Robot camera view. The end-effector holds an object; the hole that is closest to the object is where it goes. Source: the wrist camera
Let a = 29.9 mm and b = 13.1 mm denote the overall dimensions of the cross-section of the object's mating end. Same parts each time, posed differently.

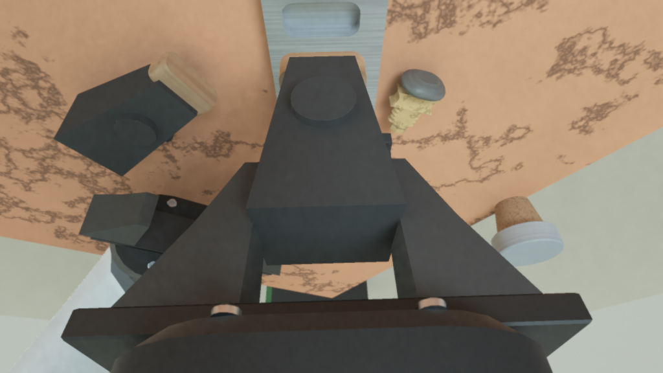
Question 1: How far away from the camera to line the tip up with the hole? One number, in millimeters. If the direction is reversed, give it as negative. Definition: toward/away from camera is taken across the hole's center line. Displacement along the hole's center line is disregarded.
0
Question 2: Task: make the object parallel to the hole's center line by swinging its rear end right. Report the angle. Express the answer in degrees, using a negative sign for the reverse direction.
0
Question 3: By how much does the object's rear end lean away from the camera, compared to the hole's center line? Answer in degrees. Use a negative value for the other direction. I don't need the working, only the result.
0
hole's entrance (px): x=321, y=20
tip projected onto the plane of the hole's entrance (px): x=321, y=20

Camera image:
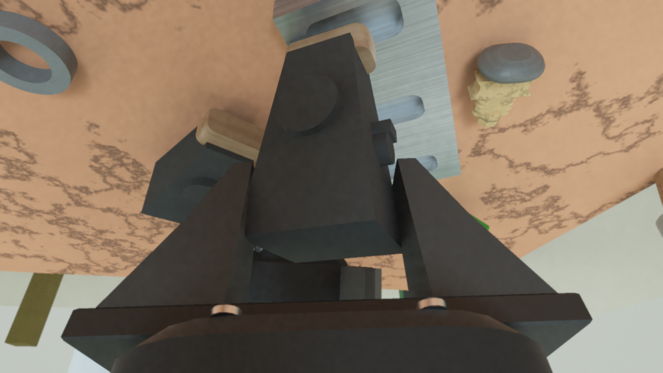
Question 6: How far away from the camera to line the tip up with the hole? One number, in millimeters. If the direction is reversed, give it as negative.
-4
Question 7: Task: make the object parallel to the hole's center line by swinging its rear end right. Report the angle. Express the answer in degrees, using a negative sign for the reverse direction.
2
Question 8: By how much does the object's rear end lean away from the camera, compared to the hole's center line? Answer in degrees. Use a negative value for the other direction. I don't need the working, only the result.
8
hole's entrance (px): x=354, y=30
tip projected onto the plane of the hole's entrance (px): x=329, y=43

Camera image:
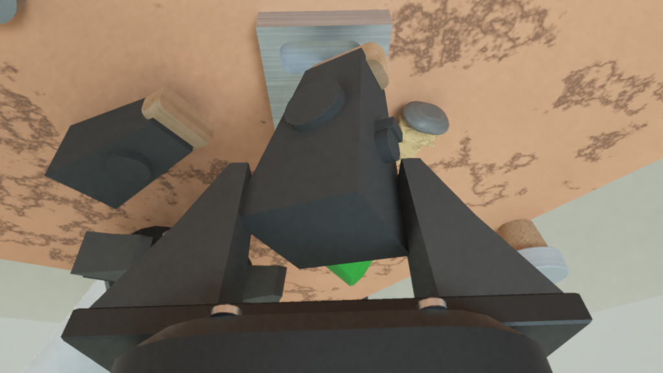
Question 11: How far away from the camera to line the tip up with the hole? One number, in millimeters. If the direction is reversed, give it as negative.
5
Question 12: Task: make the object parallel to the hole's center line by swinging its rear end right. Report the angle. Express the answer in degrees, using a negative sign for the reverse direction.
8
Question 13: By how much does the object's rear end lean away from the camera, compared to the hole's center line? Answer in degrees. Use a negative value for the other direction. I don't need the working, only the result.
-1
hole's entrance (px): x=320, y=57
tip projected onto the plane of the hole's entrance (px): x=345, y=46

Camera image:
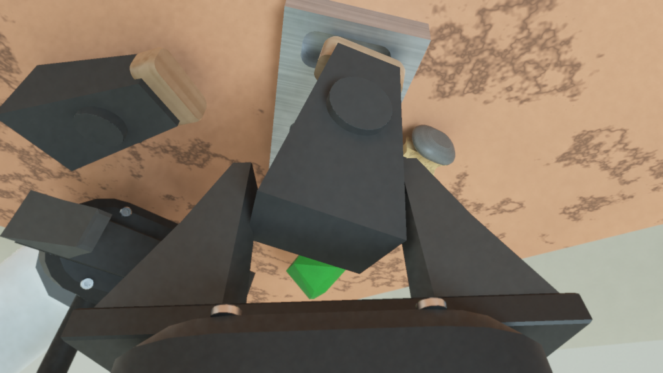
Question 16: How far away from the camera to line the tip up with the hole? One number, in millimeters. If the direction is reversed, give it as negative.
0
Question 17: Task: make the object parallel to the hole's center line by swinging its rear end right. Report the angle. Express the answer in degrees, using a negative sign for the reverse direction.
8
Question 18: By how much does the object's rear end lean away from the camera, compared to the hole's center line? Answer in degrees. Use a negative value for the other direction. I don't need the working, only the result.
4
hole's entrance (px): x=345, y=57
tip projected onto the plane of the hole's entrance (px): x=363, y=57

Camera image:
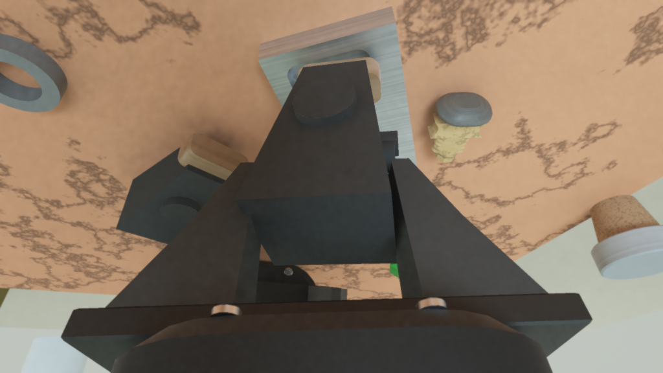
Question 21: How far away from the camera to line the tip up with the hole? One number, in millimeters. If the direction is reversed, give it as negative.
1
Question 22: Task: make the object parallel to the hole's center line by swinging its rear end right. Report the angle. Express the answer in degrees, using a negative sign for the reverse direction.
6
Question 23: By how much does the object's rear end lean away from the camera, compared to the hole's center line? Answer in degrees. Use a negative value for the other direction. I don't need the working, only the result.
-5
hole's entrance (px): x=330, y=74
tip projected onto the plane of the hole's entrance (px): x=339, y=71

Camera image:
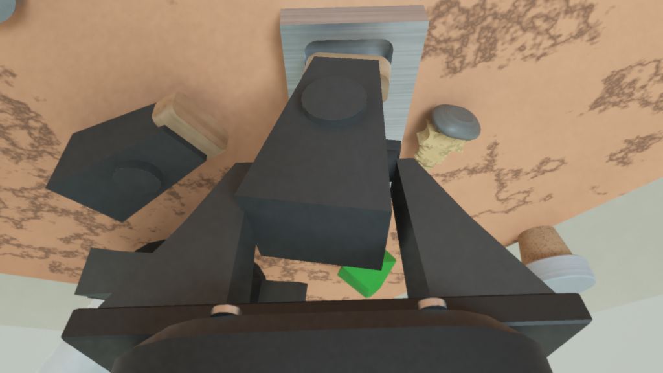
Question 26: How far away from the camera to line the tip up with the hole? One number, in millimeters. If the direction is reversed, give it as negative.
-2
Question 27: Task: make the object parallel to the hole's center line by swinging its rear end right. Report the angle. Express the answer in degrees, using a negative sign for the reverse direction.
11
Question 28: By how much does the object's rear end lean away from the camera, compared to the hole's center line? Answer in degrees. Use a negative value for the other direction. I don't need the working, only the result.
-2
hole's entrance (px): x=348, y=58
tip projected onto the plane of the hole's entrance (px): x=348, y=64
